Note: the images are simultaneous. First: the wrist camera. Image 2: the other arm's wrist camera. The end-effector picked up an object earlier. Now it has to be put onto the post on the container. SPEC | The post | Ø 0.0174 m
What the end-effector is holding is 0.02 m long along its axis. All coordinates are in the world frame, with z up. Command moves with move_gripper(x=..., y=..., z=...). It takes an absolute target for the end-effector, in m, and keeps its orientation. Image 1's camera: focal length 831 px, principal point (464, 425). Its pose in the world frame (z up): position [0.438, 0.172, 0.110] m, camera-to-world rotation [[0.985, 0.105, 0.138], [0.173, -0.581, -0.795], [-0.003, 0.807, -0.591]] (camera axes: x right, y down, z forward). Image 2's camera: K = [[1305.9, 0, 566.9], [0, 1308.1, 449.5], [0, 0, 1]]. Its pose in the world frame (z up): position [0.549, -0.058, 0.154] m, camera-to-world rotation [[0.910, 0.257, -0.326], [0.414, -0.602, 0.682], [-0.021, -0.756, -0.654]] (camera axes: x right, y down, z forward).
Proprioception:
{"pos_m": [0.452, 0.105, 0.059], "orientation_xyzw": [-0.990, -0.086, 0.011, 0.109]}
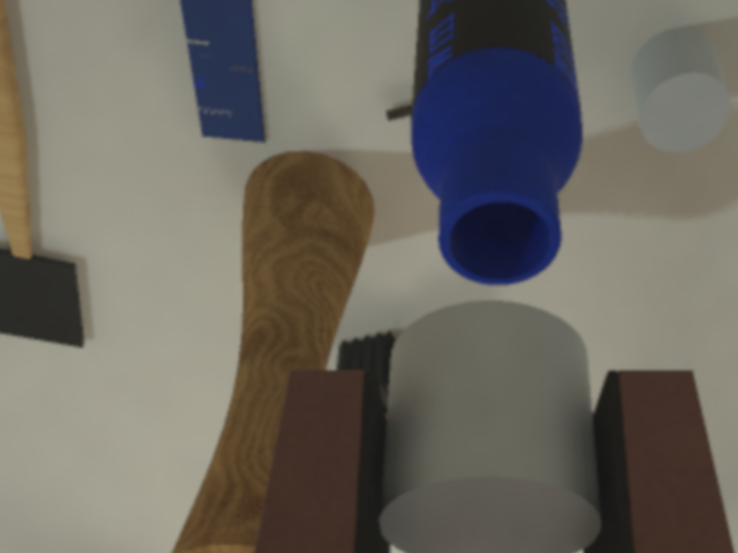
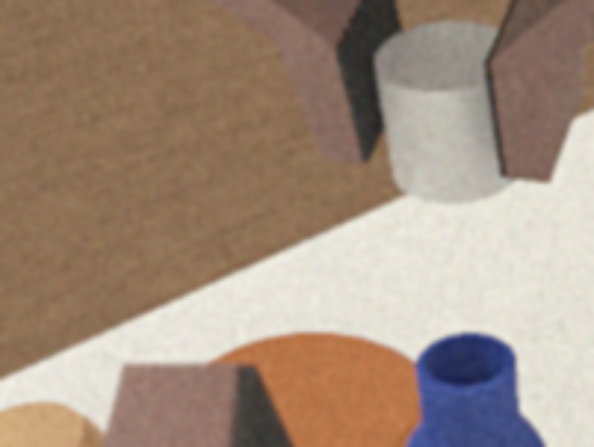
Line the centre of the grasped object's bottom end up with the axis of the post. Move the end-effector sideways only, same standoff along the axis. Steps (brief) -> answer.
Now at [0.452, 0.105, 0.059]
Move by [0.004, -0.010, 0.000]
x: 0.452 + 0.004 = 0.456
y: 0.105 - 0.010 = 0.095
z: 0.059 + 0.000 = 0.059
Final answer: move_gripper(x=0.456, y=0.095, z=0.059)
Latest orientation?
[-0.990, -0.086, 0.011, 0.109]
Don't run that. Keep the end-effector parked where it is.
move_gripper(x=0.452, y=0.105, z=0.059)
